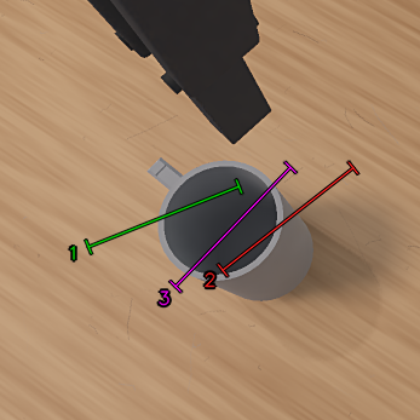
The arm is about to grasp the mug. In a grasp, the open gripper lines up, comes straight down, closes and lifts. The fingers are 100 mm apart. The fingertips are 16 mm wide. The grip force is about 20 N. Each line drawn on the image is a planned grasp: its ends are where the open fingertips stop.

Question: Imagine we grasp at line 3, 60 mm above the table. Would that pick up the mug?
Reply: Yes.
